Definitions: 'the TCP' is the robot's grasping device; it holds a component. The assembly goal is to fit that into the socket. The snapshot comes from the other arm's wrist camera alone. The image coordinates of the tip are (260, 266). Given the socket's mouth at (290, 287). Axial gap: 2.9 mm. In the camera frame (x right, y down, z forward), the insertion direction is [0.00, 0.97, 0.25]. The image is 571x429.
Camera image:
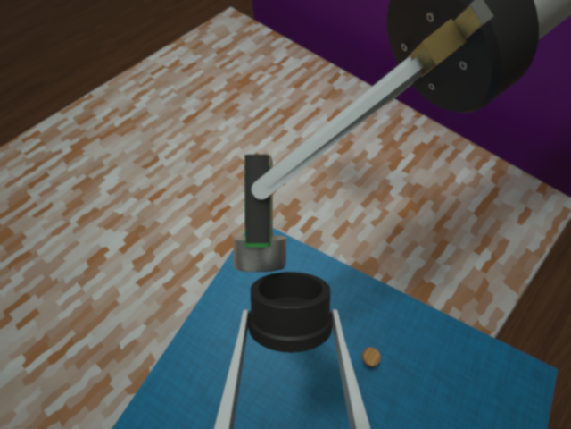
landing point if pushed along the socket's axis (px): (260, 271)
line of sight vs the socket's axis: 64.1°
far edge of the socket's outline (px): (288, 274)
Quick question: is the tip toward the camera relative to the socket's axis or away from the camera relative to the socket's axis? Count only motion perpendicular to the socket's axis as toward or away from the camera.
away
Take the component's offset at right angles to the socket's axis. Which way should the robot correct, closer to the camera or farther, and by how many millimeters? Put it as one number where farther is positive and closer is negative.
-22.2 mm
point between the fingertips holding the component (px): (256, 194)
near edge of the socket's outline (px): (292, 303)
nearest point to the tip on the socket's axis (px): (290, 282)
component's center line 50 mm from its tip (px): (259, 182)
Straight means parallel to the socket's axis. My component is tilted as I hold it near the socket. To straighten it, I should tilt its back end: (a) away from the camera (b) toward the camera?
b
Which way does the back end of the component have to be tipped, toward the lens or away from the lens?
Toward the lens
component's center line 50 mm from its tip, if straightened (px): (258, 182)
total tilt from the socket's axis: 10.6°
